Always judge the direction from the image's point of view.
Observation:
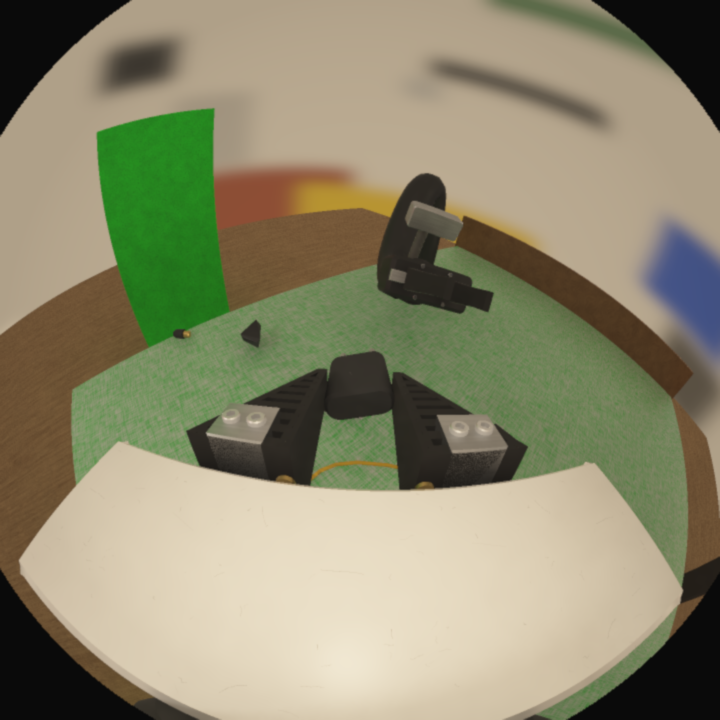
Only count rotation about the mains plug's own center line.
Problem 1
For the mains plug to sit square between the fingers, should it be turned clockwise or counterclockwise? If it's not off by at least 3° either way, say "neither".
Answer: Clockwise
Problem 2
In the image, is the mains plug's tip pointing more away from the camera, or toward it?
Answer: Away
